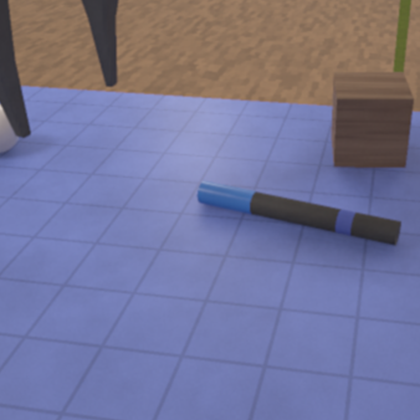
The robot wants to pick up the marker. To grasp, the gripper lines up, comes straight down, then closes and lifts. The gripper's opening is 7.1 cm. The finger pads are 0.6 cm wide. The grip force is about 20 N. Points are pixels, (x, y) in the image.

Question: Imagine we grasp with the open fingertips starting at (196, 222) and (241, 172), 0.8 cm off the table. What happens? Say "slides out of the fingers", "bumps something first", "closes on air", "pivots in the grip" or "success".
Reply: success
